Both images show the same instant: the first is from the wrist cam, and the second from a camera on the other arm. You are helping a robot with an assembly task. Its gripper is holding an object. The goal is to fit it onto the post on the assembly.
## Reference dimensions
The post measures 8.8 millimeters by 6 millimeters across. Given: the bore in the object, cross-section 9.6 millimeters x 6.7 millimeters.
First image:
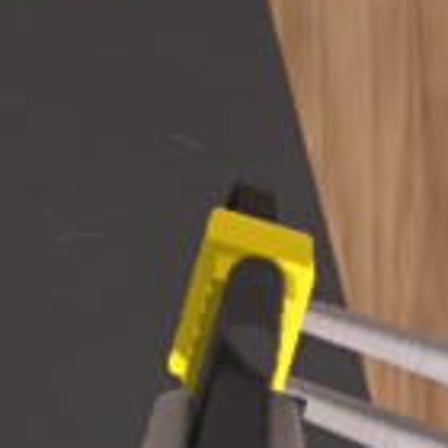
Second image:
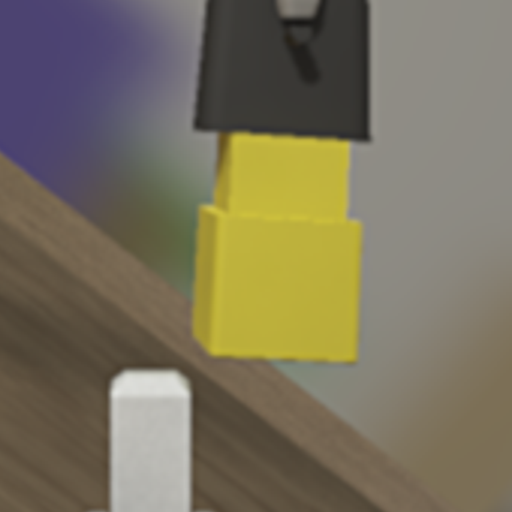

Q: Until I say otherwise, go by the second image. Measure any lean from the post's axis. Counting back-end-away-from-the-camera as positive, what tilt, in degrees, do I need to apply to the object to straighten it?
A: -4 degrees
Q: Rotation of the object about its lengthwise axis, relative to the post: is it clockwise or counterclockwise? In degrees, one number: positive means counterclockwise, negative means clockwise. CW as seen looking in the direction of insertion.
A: 7
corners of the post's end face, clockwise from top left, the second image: (125, 371), (175, 371), (176, 378), (124, 378)
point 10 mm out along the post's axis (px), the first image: (243, 422)
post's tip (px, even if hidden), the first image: (244, 385)
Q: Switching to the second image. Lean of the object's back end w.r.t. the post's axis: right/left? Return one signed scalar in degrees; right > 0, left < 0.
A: 4
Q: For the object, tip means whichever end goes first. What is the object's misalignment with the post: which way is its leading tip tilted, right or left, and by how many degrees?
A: Left, 4 degrees
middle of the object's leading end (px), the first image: (246, 281)
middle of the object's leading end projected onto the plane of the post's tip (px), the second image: (271, 361)
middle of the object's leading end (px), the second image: (271, 348)
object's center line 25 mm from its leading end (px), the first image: (238, 346)
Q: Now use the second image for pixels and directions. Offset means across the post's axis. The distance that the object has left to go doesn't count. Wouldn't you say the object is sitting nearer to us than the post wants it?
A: No
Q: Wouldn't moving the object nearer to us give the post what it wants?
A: Yes
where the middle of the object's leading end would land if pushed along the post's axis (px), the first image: (246, 277)
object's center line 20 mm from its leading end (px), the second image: (279, 180)
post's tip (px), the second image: (150, 374)
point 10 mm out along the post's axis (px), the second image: (150, 286)
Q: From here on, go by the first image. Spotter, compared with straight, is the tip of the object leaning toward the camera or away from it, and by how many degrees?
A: Away from the camera, 5°
